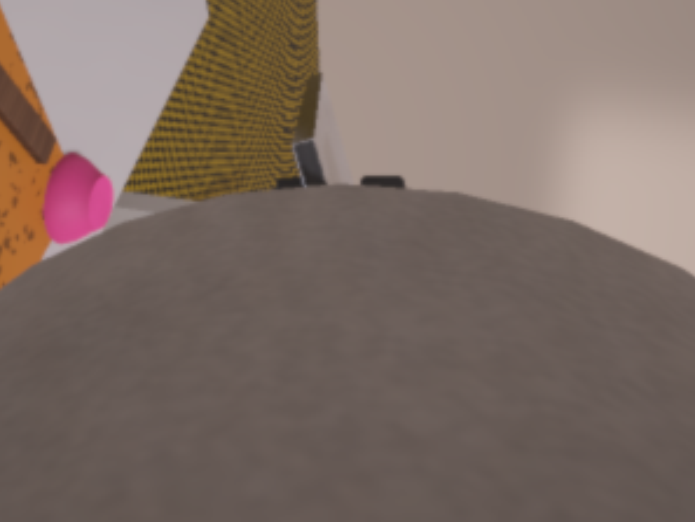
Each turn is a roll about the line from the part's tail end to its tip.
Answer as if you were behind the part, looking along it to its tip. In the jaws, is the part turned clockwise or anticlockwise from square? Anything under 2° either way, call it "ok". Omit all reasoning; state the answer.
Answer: anticlockwise

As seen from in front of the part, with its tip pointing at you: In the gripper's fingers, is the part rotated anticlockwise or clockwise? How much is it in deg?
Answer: clockwise, 14.5°
